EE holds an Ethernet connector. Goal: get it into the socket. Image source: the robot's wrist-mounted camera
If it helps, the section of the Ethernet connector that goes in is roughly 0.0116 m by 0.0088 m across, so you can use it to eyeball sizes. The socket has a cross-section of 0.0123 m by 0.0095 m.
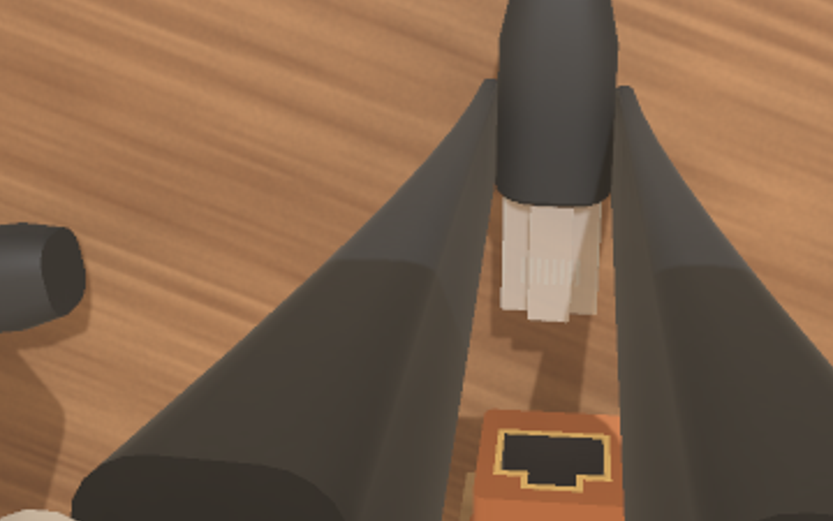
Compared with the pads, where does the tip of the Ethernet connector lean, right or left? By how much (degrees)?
1 degree right
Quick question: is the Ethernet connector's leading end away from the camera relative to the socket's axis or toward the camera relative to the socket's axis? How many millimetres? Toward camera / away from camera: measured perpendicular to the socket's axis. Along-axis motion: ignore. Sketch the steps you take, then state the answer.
Tip at (549, 300), socket at (552, 454)
Gap along the axis ≈ 16.5 mm
Pushed straight in, it lands at (547, 417)
Its miss has a component of 36.6 px away from the camera
Scale that way ≈ 4.87 px/mm
Offset = 36.6 / 4.87 = 7.5 mm
Final answer: 7.5 mm away
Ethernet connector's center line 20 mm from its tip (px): (554, 148)
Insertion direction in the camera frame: [0.00, 0.97, 0.23]
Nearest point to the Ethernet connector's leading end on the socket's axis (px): (555, 331)
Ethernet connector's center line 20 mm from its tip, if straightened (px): (551, 148)
